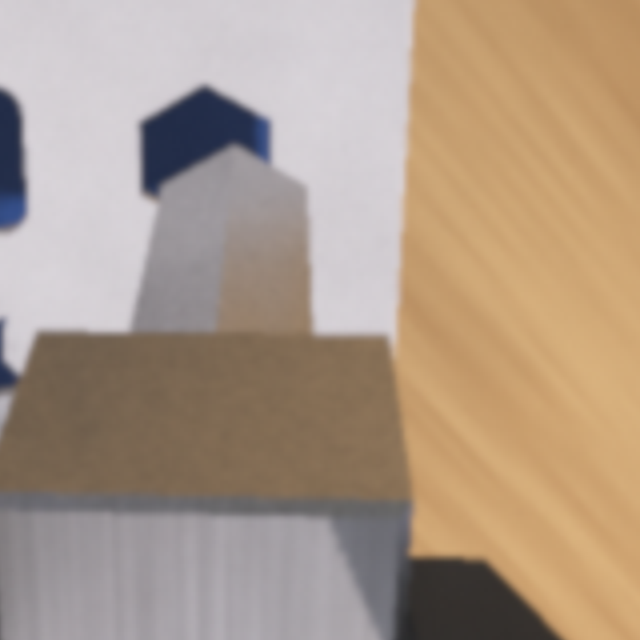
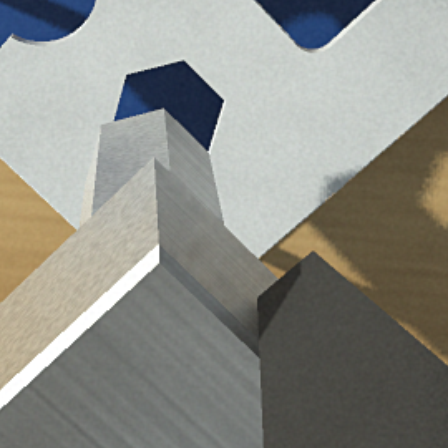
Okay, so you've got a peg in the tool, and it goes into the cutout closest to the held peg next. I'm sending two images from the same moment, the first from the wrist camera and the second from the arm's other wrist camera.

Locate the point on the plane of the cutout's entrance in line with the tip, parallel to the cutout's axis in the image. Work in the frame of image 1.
(229, 163)
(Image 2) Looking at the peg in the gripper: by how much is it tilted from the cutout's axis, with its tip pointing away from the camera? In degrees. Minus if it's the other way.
2.2
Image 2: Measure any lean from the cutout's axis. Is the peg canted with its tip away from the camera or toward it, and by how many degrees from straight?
Tip away from the camera, 2.2°
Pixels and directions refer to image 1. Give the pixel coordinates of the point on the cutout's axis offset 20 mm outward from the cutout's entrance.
(206, 202)
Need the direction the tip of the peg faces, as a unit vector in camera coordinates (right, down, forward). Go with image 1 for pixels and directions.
[0.08, -0.45, 0.89]
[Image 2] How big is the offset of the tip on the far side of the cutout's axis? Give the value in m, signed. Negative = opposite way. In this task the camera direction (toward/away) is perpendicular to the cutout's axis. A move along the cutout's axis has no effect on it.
0.0023
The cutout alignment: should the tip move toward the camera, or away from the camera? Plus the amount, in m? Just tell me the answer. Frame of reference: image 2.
0.0023 m toward
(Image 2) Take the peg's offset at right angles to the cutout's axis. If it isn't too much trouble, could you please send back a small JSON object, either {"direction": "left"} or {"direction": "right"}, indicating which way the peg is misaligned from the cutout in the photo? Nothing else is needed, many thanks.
{"direction": "left"}
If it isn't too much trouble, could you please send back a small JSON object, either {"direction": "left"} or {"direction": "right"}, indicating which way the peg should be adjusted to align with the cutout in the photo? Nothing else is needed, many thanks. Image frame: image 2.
{"direction": "right"}
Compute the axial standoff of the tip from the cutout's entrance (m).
0.0270
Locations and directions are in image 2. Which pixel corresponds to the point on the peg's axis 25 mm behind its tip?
(148, 214)
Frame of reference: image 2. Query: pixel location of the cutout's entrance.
(167, 116)
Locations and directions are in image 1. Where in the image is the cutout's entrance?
(205, 158)
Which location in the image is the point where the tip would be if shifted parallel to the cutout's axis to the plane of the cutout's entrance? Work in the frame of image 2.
(151, 125)
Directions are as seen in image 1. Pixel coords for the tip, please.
(234, 225)
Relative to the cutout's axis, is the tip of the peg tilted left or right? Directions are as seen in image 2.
Left
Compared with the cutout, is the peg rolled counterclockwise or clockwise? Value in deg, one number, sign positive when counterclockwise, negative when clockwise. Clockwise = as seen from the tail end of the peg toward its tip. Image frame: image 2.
0.0
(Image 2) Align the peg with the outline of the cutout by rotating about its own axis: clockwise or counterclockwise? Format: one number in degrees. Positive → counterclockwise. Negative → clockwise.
0.0
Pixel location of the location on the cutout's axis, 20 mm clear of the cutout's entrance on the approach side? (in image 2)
(166, 146)
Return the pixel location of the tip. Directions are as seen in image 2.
(146, 169)
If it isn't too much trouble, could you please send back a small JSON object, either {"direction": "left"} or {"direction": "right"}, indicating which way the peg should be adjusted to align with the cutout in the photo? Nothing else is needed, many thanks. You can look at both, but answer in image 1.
{"direction": "left"}
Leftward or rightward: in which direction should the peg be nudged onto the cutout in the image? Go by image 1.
Leftward
